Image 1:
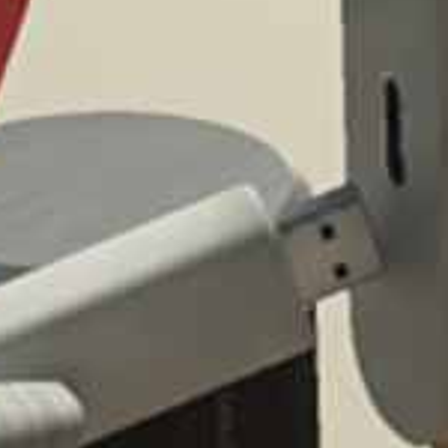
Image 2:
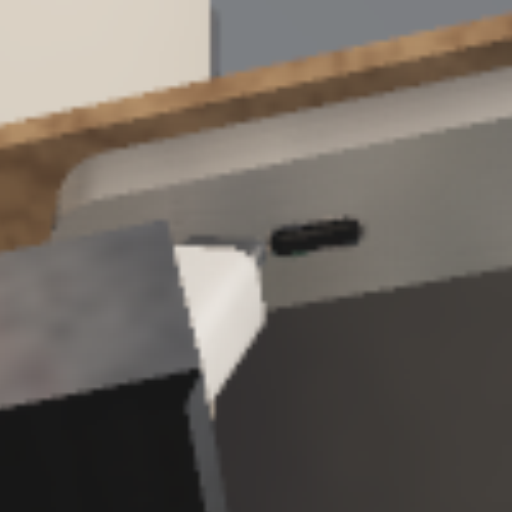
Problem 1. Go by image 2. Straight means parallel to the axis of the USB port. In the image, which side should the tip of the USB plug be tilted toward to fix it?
Left
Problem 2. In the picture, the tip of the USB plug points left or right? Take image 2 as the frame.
right
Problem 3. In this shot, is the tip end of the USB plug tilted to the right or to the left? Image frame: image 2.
It's tilted to the right.
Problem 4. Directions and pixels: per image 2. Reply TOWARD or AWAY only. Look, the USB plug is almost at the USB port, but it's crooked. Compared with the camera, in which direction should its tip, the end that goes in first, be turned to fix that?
TOWARD
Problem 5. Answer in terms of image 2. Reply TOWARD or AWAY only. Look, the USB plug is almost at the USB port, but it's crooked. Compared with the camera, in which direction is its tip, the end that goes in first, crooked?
AWAY
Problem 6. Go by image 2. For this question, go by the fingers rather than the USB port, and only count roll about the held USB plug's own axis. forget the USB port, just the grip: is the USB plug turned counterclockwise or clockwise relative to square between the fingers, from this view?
counterclockwise
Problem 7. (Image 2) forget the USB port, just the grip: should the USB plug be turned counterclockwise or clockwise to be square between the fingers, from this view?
clockwise
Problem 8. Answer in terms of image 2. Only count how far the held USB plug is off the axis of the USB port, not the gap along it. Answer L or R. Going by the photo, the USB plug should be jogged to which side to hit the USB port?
R
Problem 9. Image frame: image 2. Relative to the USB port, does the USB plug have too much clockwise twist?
Yes.
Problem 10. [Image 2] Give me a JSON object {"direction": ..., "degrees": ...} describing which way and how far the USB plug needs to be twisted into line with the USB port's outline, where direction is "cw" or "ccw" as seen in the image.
{"direction": "ccw", "degrees": 5}
